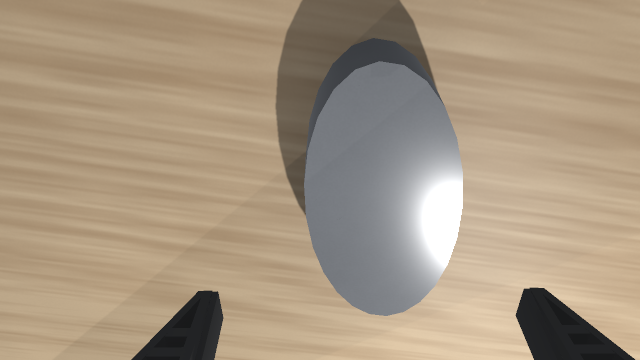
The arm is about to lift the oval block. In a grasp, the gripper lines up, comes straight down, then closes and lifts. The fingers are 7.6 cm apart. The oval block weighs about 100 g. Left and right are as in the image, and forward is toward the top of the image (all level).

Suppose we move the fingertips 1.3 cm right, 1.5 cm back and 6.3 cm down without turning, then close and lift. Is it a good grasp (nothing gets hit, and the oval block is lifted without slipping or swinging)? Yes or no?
Yes

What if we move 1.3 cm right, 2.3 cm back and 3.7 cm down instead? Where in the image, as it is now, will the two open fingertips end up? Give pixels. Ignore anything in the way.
(284, 266) and (503, 264)

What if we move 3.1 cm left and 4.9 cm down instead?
(158, 192) and (379, 189)

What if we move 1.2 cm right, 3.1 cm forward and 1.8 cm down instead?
(267, 165) and (572, 161)

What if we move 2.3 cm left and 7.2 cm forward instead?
(39, 16) and (484, 7)

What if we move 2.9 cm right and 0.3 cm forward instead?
(332, 296) and (636, 293)
